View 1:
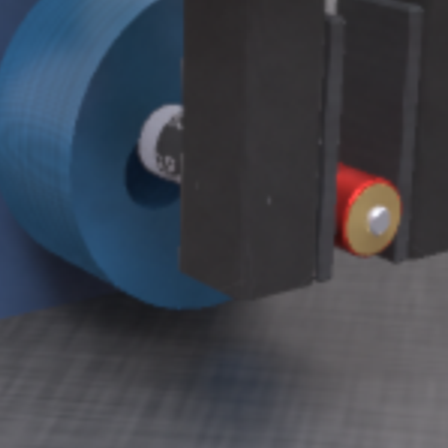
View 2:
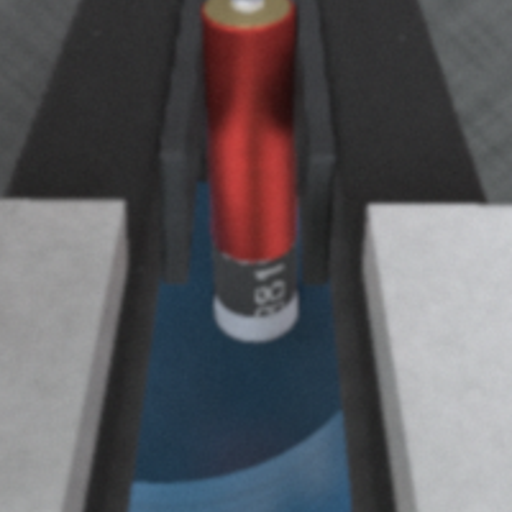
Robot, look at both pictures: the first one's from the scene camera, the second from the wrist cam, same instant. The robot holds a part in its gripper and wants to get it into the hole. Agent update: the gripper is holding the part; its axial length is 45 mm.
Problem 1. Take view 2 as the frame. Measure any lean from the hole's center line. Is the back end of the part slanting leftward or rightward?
It slants leftward.

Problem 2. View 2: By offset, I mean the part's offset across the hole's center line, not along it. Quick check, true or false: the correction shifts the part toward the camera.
False
